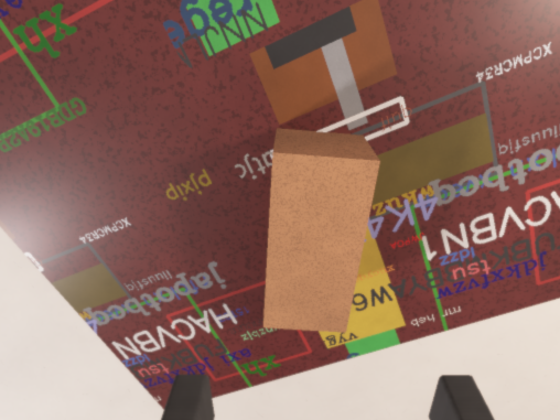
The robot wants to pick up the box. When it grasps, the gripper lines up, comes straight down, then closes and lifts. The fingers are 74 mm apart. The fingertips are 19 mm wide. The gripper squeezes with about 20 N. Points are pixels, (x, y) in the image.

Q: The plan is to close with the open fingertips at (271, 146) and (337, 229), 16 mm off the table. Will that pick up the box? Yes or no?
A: No
